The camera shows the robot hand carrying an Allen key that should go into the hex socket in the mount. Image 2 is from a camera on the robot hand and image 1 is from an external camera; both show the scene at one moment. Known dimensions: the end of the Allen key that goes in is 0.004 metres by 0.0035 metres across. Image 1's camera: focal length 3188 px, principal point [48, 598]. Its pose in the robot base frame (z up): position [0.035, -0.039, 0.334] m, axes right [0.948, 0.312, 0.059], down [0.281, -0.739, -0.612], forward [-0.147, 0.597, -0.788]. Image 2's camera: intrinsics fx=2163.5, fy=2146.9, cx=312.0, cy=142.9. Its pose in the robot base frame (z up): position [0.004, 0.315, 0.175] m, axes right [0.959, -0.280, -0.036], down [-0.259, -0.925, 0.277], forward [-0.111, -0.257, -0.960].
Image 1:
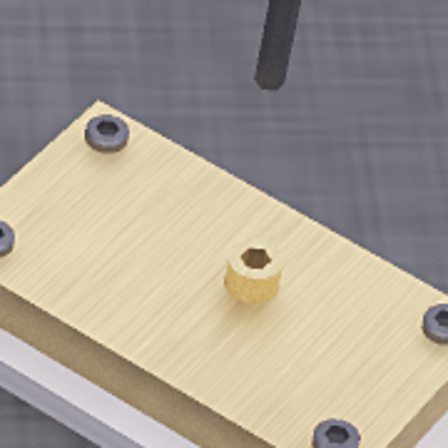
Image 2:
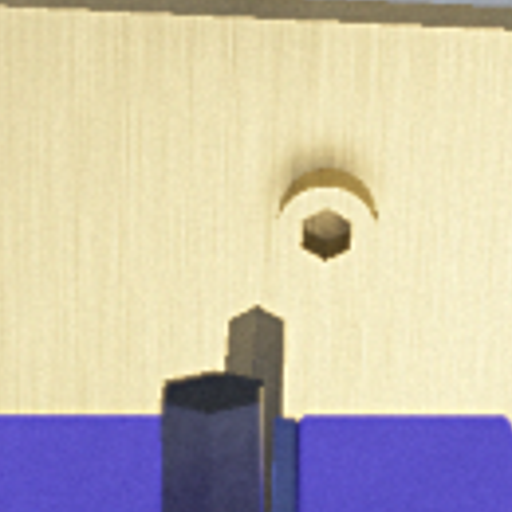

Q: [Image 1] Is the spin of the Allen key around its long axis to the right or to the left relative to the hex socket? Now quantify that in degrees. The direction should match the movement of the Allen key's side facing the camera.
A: right, 2°

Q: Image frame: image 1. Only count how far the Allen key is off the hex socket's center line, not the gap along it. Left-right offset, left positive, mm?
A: 2 mm

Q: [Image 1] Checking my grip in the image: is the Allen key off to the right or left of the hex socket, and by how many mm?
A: Left, 2 mm

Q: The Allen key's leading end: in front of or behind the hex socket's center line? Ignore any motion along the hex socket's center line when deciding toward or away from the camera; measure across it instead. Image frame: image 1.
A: behind

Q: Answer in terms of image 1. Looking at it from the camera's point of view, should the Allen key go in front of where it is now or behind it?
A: front
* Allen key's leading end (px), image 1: [269, 82]
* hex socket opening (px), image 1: [255, 258]
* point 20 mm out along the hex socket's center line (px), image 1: [272, 153]
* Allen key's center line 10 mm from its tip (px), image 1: [280, 26]
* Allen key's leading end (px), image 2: [257, 333]
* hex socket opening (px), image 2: [326, 234]
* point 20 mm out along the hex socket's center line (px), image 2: [317, 328]
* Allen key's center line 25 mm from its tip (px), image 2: [245, 505]
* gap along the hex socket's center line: 29 mm
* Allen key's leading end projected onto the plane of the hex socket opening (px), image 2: [280, 197]
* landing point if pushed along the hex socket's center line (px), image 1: [245, 235]

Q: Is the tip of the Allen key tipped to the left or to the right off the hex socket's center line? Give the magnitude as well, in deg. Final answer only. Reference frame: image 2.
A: left, 2°

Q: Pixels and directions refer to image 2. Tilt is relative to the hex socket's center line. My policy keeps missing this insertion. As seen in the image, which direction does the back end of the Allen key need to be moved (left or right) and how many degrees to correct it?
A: Left, 2 degrees
